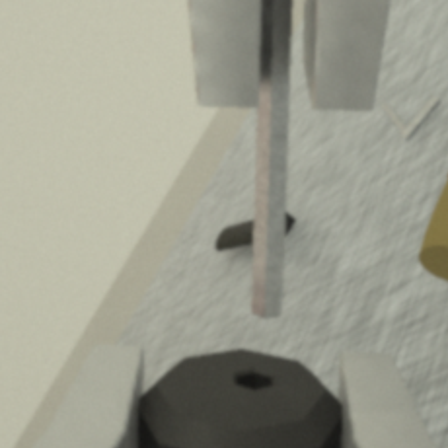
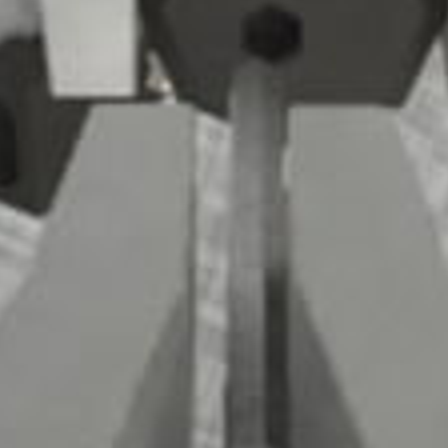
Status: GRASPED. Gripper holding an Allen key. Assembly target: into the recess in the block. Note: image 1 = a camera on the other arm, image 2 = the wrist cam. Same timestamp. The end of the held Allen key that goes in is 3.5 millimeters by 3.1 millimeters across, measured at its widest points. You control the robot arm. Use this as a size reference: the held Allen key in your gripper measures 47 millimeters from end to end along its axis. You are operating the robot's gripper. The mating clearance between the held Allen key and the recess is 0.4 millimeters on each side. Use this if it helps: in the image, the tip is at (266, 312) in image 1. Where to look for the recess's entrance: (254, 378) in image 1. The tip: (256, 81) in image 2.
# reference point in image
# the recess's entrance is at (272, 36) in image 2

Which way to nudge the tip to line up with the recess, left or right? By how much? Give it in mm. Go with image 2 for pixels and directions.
1.1 mm right

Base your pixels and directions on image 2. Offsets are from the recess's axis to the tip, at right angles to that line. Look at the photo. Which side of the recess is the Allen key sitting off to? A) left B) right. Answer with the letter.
A
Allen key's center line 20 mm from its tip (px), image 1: (272, 130)
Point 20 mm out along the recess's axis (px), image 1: (259, 201)
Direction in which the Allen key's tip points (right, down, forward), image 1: [-0.03, 0.98, 0.18]
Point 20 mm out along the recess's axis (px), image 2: (274, 174)
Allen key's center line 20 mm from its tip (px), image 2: (256, 233)
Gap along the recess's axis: 7.8 mm
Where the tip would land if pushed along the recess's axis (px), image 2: (256, 32)
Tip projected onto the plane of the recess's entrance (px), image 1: (264, 380)
